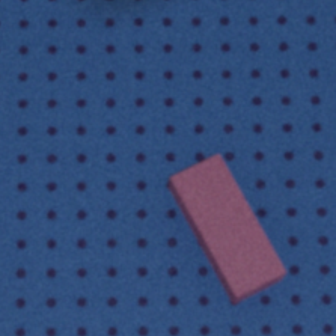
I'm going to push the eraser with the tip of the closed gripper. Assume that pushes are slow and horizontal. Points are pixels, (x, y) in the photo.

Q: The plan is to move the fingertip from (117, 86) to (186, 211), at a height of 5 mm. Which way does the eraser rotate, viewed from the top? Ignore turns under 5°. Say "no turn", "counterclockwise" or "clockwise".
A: counterclockwise

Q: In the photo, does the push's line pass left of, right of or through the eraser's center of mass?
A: Left of it

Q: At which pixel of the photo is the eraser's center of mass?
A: (226, 229)

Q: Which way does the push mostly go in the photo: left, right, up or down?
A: down
